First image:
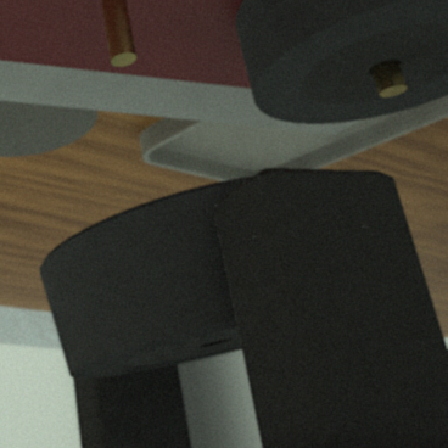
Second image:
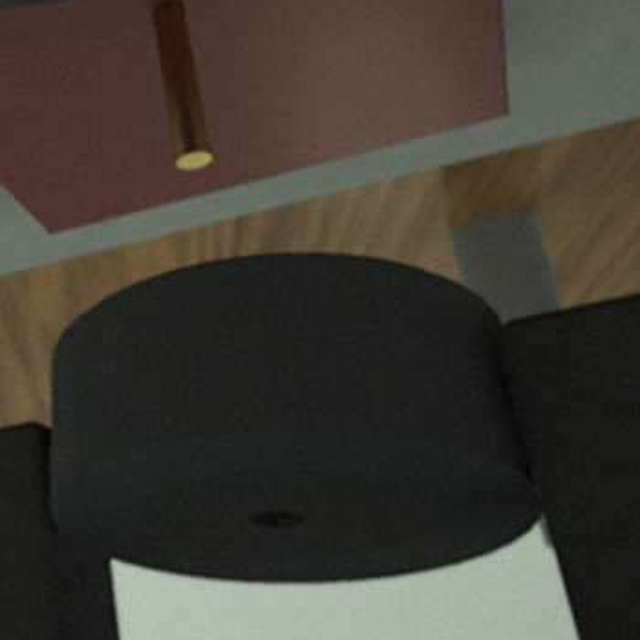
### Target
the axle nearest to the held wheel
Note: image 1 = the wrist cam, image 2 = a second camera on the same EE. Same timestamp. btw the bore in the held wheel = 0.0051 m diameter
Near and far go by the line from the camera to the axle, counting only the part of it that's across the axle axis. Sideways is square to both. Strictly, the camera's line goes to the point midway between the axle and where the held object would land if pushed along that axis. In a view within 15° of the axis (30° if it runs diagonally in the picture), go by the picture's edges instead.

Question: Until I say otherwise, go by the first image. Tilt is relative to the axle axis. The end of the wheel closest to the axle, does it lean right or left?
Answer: It leans left.
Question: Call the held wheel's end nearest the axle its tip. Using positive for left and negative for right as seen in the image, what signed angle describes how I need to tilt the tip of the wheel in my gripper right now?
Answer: -9.5°
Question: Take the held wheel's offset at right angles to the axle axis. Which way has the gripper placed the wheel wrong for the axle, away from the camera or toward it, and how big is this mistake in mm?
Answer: Away from the camera, 7.6 mm.
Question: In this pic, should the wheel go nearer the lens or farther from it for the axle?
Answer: Nearer
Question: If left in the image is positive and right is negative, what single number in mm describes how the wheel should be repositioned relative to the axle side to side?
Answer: +2.9 mm
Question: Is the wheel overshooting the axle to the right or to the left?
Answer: right
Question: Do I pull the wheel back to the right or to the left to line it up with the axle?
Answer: left
